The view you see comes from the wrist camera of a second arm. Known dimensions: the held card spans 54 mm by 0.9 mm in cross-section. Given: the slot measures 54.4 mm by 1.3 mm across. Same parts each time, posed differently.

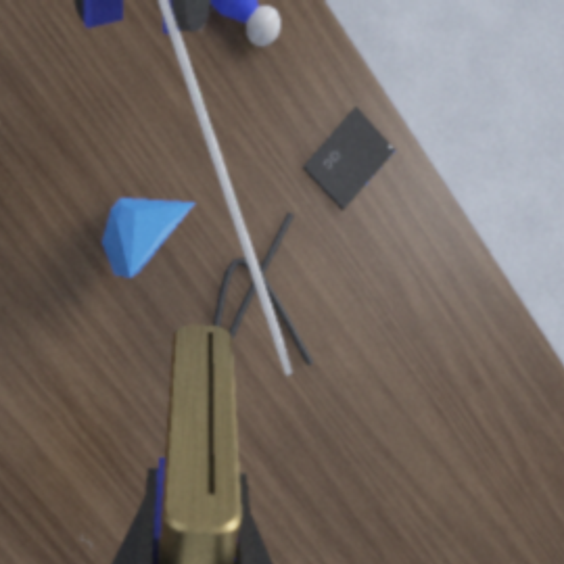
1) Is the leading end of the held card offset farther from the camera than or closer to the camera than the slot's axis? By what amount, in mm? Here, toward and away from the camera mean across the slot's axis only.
4.4 mm farther

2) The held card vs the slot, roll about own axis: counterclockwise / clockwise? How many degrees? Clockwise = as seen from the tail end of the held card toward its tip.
0°

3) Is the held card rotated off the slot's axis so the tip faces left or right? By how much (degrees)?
27° right

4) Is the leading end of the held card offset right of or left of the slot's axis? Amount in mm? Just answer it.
12.0 mm right

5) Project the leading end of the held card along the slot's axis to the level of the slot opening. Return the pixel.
[272, 396]

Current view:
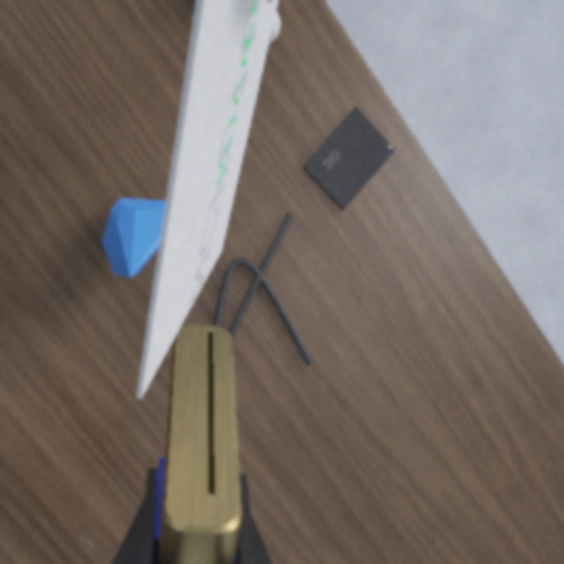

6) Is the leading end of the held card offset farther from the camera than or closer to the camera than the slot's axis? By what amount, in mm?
13.4 mm farther

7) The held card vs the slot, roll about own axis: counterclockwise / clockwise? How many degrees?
15° clockwise

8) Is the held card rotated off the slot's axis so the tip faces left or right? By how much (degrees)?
6° left

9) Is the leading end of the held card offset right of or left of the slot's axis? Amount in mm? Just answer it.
6.9 mm left

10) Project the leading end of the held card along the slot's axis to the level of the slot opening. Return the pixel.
[180, 363]

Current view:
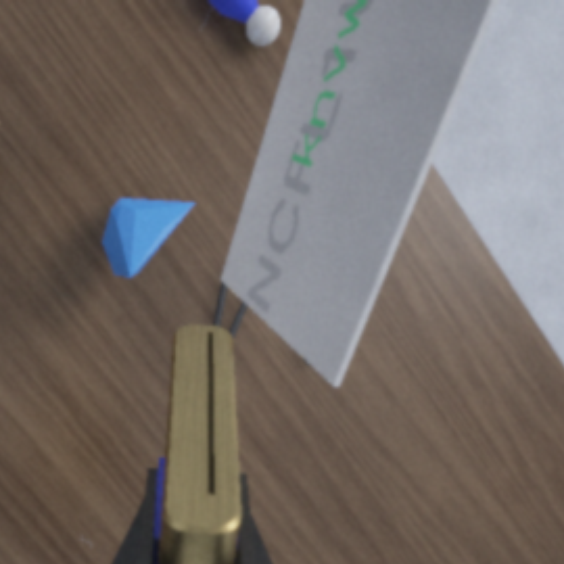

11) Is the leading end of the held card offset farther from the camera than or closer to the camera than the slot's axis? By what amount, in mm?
1.6 mm closer

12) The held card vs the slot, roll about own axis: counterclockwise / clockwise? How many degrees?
15° counterclockwise

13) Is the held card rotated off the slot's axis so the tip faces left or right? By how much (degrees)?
11° left

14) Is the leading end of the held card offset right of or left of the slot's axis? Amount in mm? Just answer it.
9.0 mm right

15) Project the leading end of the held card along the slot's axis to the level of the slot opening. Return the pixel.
[255, 412]

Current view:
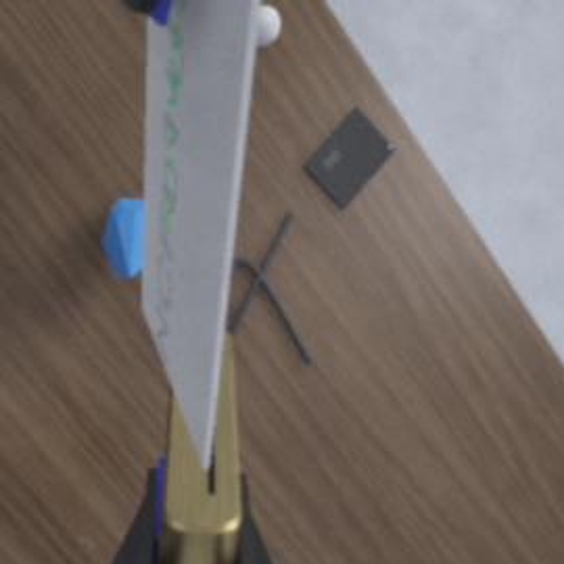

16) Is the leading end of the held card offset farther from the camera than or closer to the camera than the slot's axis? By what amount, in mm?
4.1 mm closer

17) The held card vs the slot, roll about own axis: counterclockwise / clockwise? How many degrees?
14° counterclockwise

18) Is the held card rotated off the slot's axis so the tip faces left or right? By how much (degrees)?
0°

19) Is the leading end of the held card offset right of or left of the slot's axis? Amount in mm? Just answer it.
8.2 mm left

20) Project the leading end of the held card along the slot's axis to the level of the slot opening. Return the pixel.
[168, 411]

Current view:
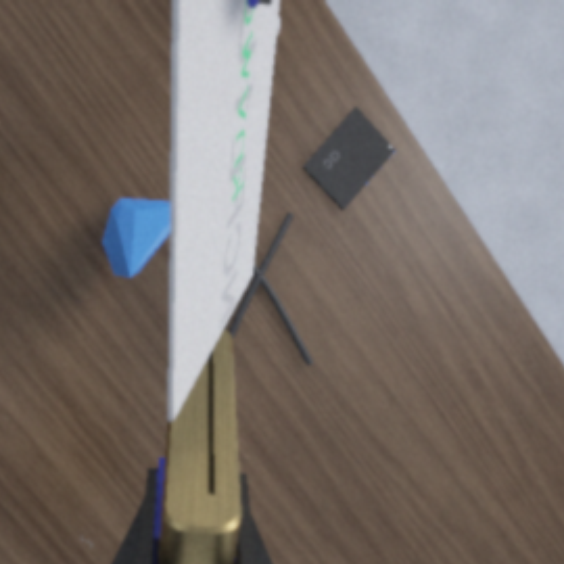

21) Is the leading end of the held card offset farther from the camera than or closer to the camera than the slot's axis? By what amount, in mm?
7.8 mm farther

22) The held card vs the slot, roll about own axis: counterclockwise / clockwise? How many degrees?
17° clockwise

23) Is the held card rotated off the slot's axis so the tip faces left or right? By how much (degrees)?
2° right

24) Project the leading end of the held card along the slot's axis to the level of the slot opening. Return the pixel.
[211, 380]

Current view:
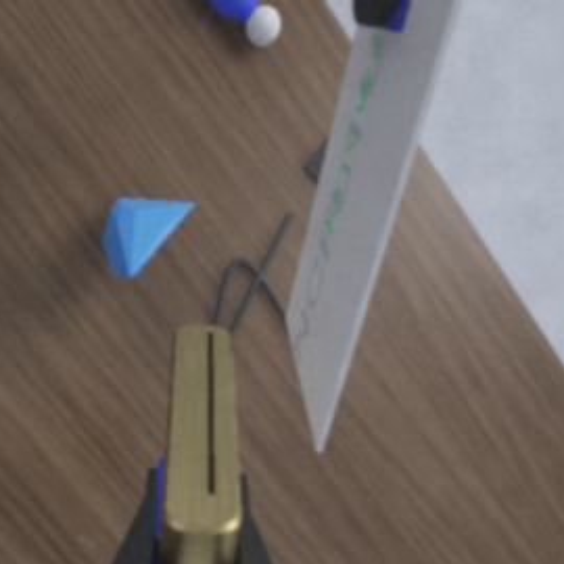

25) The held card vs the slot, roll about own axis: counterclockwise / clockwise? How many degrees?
0°

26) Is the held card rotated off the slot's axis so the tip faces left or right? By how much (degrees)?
4° left

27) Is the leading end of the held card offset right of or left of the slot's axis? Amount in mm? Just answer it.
16.5 mm right

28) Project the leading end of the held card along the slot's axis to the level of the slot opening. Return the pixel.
[295, 403]

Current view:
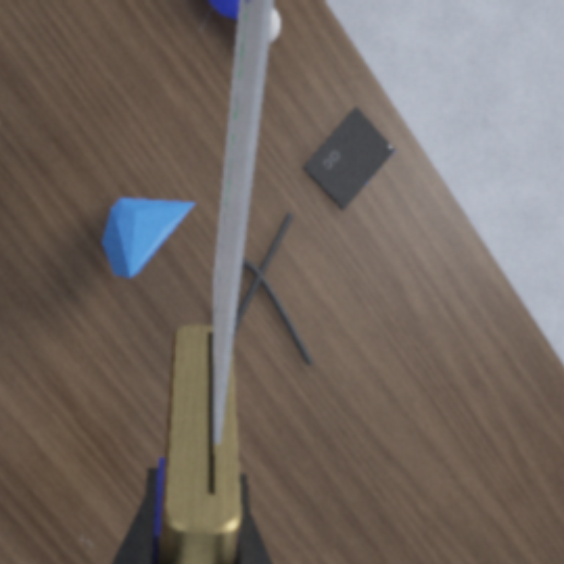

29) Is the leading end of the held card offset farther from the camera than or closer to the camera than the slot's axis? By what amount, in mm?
0.0 mm

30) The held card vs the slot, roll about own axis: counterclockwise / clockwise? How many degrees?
0°

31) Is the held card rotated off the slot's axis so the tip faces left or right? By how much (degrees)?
0°

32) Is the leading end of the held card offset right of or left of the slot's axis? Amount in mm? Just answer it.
0.0 mm

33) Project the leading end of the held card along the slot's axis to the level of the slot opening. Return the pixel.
[210, 402]

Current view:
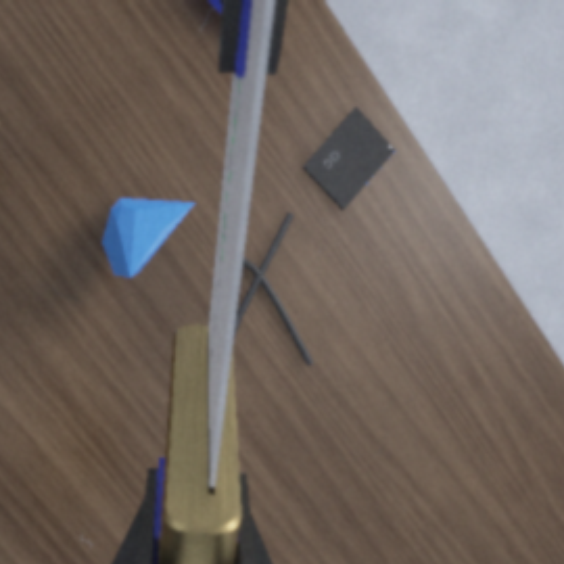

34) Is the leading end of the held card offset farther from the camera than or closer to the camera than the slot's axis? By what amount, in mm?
0.1 mm closer

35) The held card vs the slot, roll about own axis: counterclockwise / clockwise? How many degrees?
0°

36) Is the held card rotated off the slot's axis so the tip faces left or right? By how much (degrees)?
0°

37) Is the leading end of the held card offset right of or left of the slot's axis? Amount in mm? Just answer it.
0.0 mm

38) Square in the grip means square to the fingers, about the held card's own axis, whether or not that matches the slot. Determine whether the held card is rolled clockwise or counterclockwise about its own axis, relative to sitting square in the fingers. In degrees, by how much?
0°

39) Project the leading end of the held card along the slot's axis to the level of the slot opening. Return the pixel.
[210, 402]
